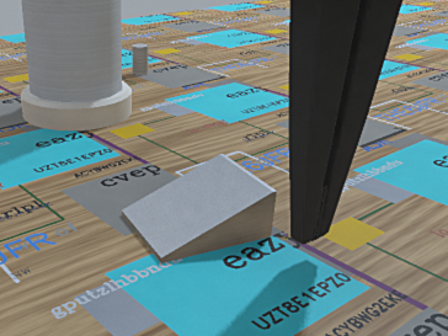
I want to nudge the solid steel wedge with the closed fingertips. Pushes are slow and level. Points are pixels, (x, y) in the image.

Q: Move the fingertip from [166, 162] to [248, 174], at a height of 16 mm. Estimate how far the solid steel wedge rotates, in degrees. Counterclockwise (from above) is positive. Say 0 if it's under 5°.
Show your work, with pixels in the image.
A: In the image, it goes mostly right.
The center of mass is at [208, 207]. Projected to the push's height, it's at [208, 196].
The push's line passes above the center of mass.
Pushing right, above the center of mass, turns it clockwise.
Answer: -23
